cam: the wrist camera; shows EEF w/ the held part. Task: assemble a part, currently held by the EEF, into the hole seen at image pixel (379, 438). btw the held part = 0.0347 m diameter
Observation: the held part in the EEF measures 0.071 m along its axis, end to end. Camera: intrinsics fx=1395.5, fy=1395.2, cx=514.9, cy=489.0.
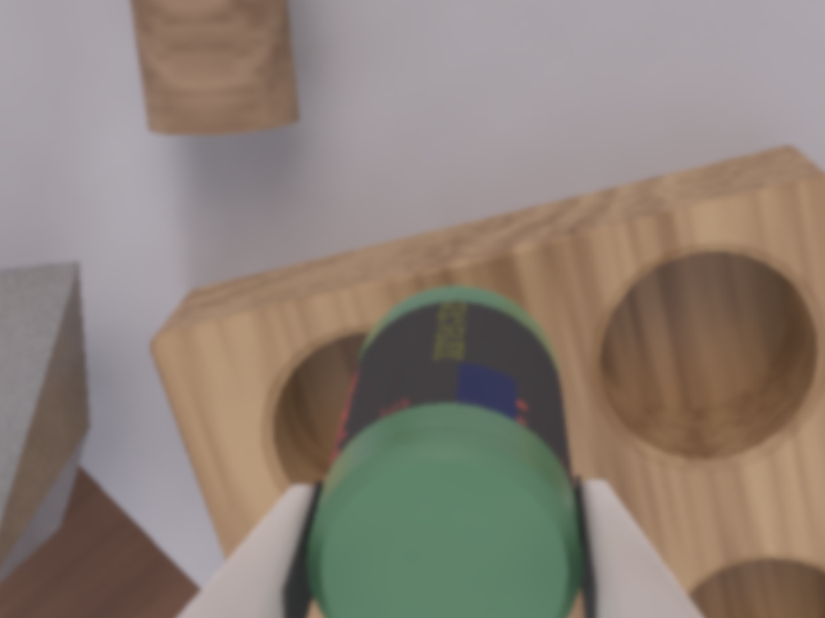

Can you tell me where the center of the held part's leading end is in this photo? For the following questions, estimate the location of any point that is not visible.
[458, 381]
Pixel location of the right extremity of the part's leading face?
[546, 394]
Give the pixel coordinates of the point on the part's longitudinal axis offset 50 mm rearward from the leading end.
[449, 503]
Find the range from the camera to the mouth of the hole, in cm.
25.8 cm
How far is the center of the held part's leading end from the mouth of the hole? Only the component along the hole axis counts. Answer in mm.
13 mm
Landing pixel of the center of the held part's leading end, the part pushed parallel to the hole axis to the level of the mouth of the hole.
[460, 357]
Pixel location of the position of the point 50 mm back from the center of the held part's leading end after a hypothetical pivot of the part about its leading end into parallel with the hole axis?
[449, 497]
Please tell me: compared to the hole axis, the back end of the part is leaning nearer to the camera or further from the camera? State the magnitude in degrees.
Further, 1°
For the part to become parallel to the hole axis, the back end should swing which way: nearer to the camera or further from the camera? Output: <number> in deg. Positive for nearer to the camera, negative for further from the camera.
1
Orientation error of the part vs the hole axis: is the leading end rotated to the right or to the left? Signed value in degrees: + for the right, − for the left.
0
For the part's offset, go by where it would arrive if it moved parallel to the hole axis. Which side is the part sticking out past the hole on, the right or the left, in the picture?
right
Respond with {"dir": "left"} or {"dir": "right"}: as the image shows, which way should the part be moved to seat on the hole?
{"dir": "left"}
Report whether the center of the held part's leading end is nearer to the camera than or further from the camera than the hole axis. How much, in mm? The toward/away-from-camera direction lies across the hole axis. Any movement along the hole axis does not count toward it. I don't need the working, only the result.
Nearer, 18 mm
